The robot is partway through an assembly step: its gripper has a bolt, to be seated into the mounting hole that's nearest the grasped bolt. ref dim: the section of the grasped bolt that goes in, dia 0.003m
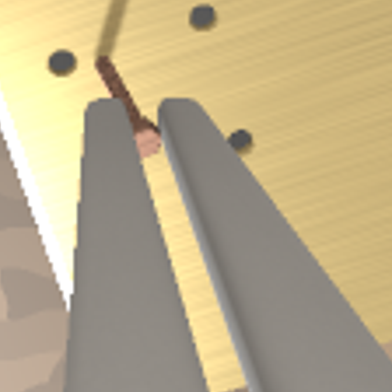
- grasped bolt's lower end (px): x=102, y=63
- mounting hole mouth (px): x=62, y=63
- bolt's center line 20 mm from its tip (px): x=138, y=129
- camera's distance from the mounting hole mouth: 14.6 cm
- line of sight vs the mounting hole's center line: 29°
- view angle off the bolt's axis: 32°
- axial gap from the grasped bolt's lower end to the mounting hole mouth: 0.7 mm
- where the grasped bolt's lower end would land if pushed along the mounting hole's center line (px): x=101, y=61
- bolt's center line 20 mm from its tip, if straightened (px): x=124, y=131
